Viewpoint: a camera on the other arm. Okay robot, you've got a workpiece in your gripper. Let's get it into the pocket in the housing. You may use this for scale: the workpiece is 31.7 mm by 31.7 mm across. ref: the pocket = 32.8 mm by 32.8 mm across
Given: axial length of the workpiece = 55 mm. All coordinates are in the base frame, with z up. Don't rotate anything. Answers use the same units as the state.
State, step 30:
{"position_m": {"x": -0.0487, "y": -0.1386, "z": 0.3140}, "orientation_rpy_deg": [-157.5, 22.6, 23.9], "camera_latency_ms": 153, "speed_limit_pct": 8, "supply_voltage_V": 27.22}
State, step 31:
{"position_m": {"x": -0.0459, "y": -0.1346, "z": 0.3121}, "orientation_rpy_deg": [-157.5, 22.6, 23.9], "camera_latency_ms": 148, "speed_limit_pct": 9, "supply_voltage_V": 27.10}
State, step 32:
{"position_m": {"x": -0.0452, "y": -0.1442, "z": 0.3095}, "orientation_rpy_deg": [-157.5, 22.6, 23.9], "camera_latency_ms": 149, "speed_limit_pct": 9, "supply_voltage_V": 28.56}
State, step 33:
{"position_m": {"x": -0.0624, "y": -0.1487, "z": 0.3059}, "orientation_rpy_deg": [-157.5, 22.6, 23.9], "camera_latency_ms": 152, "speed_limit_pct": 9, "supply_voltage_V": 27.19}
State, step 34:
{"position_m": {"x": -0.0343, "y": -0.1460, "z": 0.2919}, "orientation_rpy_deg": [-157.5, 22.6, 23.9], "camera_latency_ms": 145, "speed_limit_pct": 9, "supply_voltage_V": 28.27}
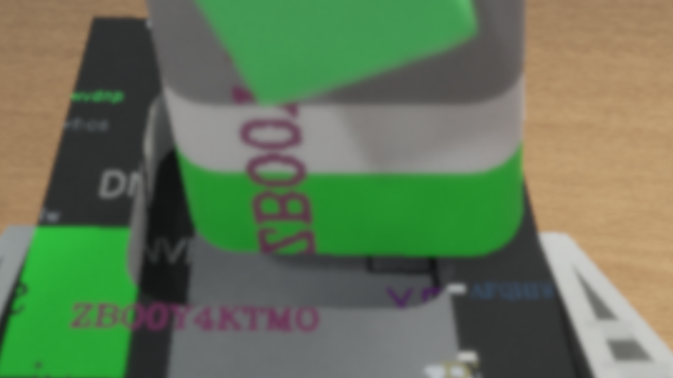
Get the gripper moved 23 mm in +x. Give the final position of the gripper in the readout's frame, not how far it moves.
{"x": -0.0113, "y": -0.1460, "z": 0.2919}
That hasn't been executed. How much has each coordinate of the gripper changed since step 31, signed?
{"x": 0.0116, "y": -0.0114, "z": -0.0202}
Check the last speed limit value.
9%
